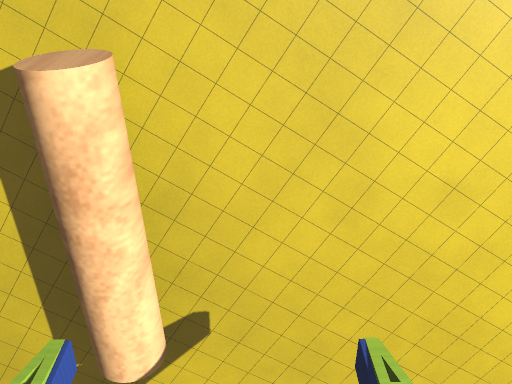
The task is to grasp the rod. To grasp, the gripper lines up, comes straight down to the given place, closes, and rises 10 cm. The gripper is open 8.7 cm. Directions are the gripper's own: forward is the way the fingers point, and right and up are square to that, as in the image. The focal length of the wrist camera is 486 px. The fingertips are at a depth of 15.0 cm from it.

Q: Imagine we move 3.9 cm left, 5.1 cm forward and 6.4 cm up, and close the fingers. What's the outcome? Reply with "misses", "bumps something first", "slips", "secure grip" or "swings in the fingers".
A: secure grip

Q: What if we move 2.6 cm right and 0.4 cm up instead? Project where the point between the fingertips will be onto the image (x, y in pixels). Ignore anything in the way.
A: (299, 342)
